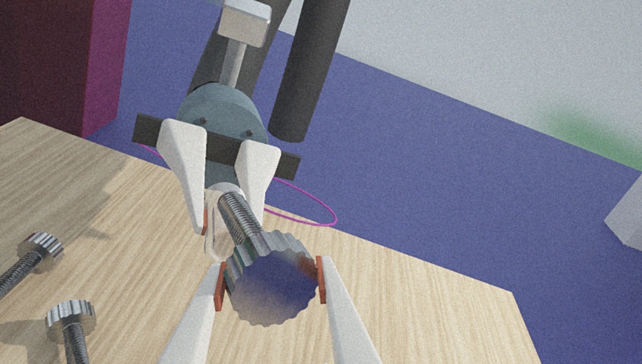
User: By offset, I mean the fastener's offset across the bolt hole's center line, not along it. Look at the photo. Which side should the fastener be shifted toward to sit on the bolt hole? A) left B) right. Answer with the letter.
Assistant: A
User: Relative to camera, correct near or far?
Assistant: Far
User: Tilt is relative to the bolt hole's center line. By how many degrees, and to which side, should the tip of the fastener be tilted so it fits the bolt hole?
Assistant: 10° to the right
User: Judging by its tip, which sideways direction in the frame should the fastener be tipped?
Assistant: Right
